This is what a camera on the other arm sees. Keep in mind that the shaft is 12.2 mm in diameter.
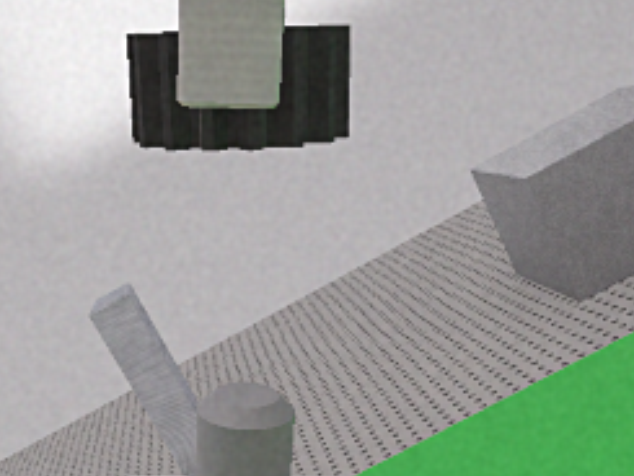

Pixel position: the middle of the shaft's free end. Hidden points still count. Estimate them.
(246, 394)
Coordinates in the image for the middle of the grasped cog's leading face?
(240, 138)
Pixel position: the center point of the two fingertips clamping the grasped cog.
(238, 90)
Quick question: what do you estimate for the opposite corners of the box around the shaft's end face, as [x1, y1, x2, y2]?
[213, 382, 279, 407]
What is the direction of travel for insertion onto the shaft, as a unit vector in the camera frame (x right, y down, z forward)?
[-0.02, 0.92, 0.38]
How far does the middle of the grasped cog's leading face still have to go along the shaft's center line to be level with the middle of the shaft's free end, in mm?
28.7 mm
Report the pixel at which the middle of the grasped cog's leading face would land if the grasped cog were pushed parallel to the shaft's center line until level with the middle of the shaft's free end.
(232, 352)
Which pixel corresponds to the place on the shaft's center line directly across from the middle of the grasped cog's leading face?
(256, 155)
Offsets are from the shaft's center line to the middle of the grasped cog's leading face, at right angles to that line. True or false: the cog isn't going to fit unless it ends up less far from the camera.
True
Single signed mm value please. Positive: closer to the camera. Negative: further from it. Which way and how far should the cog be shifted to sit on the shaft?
15.0
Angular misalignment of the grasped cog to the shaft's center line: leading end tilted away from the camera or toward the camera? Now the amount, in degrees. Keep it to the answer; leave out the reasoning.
toward, 1 degree
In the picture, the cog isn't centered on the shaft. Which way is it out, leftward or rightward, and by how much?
Leftward, 2.0 mm
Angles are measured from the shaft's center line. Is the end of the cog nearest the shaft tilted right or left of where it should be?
right
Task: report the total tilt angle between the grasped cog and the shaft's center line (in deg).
4 degrees
